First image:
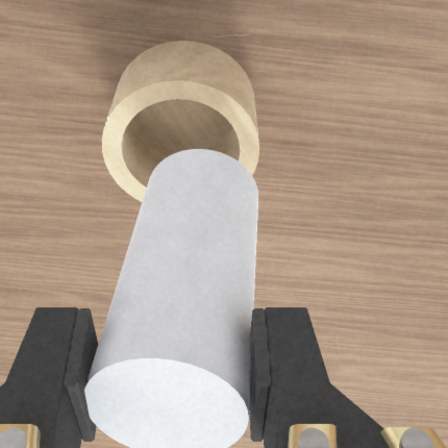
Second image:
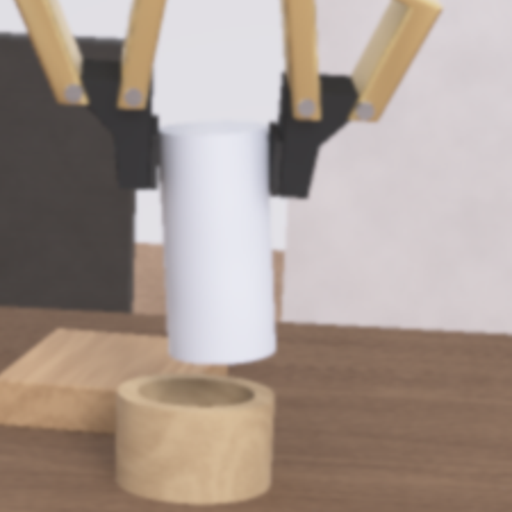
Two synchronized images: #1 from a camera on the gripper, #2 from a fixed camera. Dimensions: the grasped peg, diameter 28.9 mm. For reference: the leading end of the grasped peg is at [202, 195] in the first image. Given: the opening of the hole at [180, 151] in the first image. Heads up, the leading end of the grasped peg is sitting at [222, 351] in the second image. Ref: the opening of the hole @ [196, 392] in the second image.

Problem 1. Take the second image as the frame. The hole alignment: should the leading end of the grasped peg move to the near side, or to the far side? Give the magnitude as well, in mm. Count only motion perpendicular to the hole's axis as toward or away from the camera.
4.6 mm to the far side

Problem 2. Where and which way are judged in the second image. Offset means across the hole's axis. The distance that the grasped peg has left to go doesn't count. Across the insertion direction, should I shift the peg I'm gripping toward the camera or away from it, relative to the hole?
I should shift it away from the camera.

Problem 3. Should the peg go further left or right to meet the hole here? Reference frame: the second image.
left

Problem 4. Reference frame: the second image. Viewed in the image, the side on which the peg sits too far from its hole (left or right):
Right

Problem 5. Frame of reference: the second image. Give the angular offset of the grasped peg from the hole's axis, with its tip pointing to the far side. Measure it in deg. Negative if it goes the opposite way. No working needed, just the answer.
1
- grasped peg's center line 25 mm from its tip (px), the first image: [190, 264]
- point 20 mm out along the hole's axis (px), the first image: [175, 196]
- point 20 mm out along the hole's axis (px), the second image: [198, 321]
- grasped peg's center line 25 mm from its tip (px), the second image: [218, 260]
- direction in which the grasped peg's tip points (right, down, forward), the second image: [0.03, 0.94, 0.33]
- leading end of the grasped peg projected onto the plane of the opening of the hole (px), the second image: [220, 397]
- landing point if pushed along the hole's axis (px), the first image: [204, 165]

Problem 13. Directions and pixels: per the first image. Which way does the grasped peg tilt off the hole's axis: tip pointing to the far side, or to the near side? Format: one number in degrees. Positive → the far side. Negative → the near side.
-1
